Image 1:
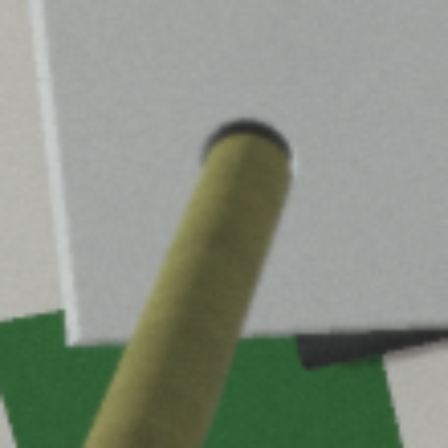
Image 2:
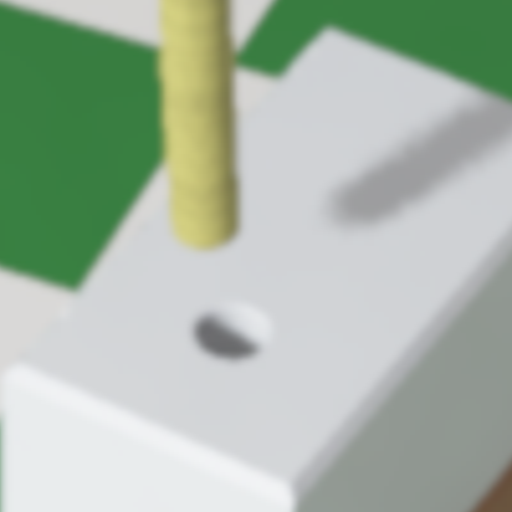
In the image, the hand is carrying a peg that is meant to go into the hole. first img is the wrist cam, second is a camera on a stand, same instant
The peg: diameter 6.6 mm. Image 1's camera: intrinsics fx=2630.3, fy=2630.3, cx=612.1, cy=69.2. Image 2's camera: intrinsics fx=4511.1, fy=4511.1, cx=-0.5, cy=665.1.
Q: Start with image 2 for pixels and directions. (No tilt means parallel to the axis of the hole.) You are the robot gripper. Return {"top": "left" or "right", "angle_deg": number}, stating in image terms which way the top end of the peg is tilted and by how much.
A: {"top": "left", "angle_deg": 3}
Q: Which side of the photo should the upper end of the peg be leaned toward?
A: The right.
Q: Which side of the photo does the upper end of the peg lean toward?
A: The left.
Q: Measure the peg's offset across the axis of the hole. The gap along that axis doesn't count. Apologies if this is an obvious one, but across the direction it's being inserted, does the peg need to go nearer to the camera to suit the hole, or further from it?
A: nearer
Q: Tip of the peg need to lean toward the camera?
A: Yes
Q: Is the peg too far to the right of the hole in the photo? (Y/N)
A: N
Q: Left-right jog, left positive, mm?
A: -2.8 mm
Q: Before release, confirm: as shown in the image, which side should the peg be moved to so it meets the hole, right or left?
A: Right
